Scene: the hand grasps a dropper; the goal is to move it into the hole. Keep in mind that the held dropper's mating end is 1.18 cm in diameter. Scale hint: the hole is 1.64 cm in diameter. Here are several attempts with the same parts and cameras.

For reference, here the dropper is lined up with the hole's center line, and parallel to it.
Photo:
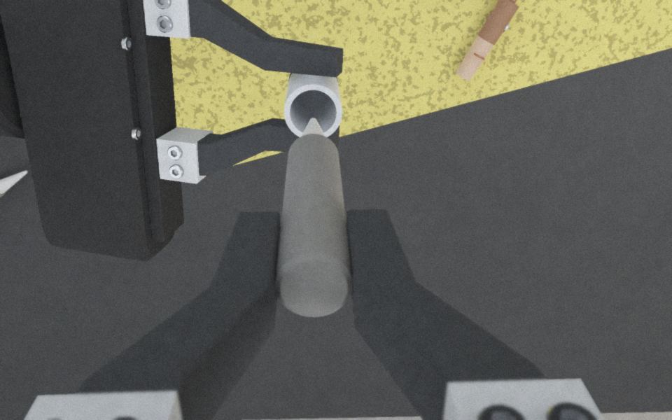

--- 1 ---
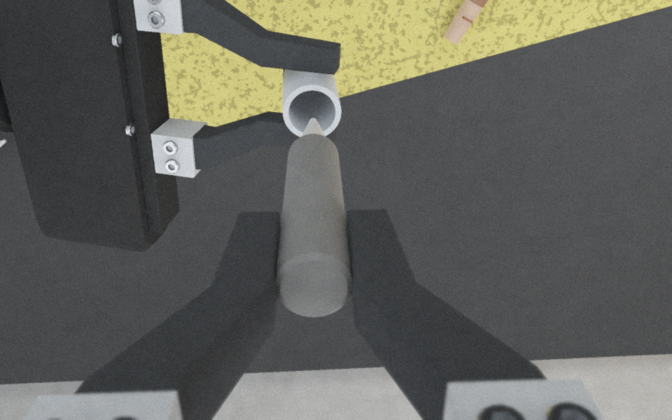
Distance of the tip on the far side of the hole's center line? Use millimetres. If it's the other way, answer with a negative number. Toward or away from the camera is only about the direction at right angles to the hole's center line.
-0.3
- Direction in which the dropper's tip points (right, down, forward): [-0.04, -0.46, 0.89]
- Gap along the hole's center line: 7.7 mm
